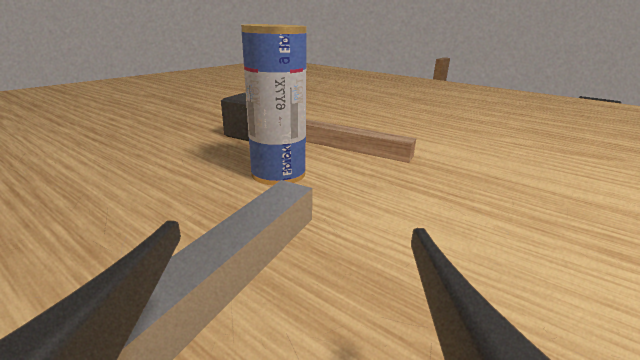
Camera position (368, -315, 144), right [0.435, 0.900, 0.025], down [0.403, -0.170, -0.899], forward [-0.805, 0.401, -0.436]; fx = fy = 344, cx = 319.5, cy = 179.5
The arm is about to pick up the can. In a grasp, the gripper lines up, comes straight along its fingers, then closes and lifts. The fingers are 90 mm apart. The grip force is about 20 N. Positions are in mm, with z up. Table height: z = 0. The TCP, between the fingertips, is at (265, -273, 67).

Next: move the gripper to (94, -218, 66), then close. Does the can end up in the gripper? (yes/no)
no
